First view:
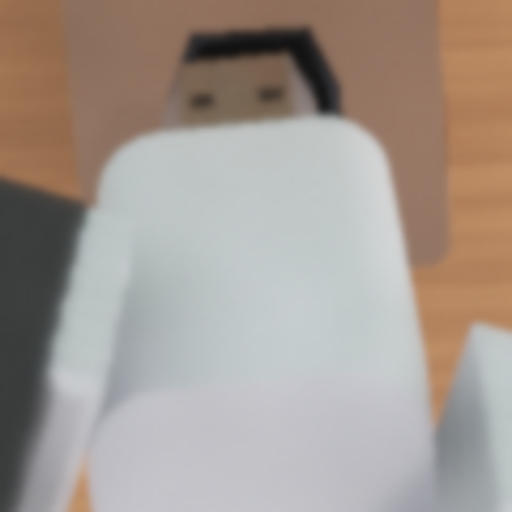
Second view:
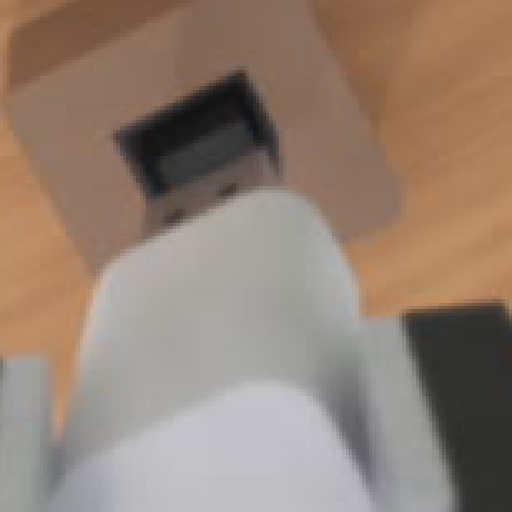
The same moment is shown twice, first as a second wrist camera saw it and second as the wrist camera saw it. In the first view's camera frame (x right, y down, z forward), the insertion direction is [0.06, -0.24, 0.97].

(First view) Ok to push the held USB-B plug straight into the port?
Not yet. Swing the held USB-B plug's back end 6 degrees to the left and 3 degrees toward the viewer, pivoting on its tip. Move the held USB-B plug 0.6 mm to the right and 1.6 mm away from the viewer. Then slide it straight in.
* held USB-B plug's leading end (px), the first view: (240, 121)
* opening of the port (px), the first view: (255, 106)
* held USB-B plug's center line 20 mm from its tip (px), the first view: (251, 289)
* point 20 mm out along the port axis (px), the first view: (230, 232)
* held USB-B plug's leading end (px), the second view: (231, 224)
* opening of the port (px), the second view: (207, 158)
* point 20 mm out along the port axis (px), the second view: (234, 279)
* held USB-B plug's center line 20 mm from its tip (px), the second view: (222, 353)
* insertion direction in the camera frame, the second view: [-0.13, -0.20, 0.97]
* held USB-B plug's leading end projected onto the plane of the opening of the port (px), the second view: (221, 179)
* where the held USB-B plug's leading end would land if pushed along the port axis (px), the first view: (250, 77)
